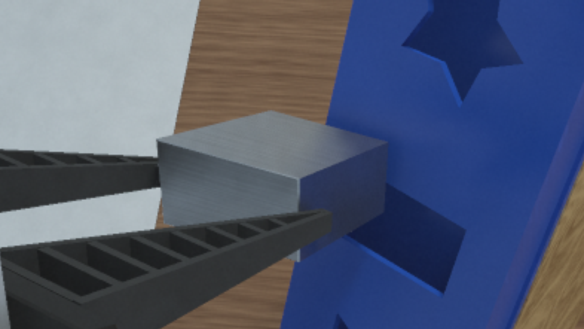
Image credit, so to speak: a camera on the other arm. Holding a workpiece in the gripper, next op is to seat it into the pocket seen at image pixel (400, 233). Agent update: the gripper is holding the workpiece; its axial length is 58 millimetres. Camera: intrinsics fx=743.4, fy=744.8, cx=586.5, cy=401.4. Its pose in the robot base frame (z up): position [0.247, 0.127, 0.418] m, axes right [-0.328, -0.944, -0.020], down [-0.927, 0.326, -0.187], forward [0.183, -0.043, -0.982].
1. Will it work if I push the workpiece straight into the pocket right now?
Not yet. Swing the workpiece's tail end 6 degrees toward the top of the picture and 7 degrees to the far side, pivoting on its leading end. Roll it 12 degrees clockwise, as seen from its tail end. Move the workpiece 29.6 mm toward the bottom of the picture and 14.9 mm to the near side. Then guide it straight in.

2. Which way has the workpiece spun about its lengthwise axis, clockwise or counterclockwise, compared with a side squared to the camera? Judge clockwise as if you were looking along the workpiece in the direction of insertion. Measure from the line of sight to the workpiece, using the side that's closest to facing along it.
clockwise

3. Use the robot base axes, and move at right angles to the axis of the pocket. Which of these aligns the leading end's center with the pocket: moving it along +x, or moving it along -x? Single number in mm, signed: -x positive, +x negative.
+30.0

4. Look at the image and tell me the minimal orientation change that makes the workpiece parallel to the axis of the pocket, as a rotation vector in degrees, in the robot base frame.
[-5, 6, -6]

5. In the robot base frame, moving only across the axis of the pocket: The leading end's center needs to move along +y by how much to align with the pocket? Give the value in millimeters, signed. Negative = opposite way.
-11.1

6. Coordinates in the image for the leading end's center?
(328, 162)

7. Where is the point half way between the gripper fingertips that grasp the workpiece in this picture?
(261, 194)

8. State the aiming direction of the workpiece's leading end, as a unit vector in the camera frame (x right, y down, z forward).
[0.20, -0.48, 0.86]

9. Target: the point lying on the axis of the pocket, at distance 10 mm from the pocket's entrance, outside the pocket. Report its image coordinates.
(384, 238)

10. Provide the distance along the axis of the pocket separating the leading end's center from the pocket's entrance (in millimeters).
7.1

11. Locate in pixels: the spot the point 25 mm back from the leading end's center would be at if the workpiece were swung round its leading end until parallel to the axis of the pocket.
(279, 170)

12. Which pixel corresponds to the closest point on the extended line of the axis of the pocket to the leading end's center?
(389, 236)

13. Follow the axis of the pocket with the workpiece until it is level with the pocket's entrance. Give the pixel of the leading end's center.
(341, 159)
